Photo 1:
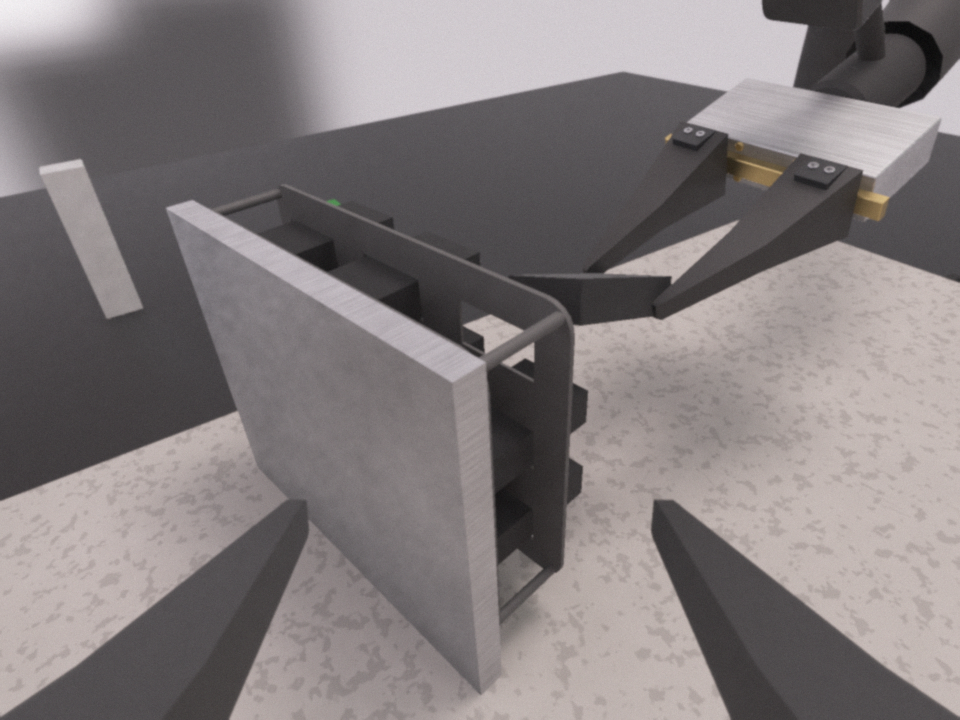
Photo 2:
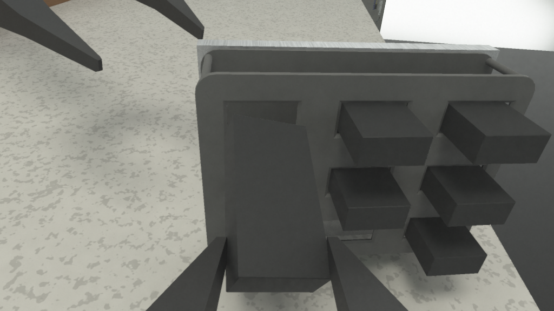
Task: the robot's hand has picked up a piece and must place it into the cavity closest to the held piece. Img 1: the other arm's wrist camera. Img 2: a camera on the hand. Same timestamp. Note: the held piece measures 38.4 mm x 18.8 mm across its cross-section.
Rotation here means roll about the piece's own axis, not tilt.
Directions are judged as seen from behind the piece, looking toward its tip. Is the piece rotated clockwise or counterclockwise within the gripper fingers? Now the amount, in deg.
Clockwise, 20.1°
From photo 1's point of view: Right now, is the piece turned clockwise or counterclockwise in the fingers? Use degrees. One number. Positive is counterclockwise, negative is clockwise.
20.1
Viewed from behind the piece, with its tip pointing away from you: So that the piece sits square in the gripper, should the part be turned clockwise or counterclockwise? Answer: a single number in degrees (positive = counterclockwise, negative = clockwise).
20.1
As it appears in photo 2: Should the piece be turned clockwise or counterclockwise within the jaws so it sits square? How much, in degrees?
Counterclockwise, 20.1°
